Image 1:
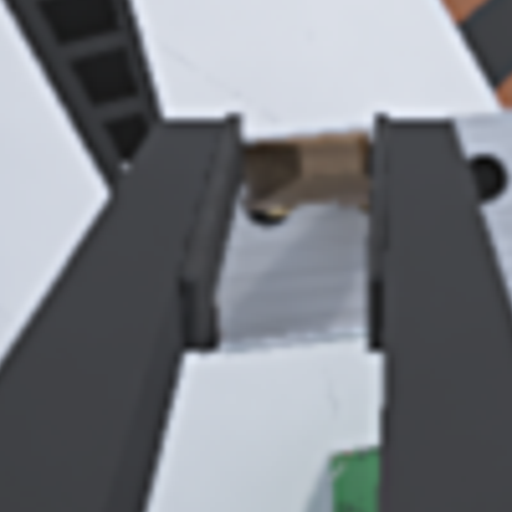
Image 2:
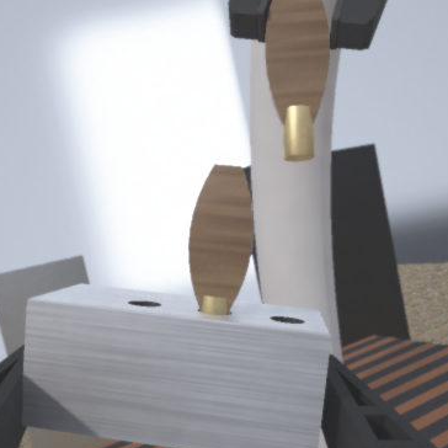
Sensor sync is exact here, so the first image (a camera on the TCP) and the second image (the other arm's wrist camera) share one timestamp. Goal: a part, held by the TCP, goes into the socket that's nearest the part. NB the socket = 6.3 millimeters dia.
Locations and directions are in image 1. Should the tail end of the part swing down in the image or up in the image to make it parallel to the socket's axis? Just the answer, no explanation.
up

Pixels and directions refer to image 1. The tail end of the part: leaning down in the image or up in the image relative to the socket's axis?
down

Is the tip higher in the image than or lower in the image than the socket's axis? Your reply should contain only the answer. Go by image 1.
lower

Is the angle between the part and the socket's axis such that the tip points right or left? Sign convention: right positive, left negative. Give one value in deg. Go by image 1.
-7.7

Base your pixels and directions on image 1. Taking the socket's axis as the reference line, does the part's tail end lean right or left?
right

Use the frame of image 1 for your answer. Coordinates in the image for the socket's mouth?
(267, 201)

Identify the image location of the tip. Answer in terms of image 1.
(277, 187)

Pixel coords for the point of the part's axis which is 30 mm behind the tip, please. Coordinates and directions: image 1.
(327, 159)

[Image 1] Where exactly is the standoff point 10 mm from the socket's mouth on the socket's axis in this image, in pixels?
(267, 189)

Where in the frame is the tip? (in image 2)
(298, 158)

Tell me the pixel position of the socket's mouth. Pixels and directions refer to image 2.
(287, 319)

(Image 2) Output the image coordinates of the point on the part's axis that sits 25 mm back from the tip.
(295, 16)

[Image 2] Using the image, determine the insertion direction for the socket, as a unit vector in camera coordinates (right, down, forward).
[-0.09, 0.99, 0.10]

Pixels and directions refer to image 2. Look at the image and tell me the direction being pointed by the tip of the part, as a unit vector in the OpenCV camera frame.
[0.02, 1.00, 0.01]

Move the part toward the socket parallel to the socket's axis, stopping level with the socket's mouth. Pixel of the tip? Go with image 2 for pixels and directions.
(281, 316)

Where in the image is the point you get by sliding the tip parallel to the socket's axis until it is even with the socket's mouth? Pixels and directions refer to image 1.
(277, 221)

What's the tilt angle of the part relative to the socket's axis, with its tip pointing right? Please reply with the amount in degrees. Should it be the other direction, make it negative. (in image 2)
7.4

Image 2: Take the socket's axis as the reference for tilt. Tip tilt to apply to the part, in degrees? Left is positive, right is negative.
+7.4°
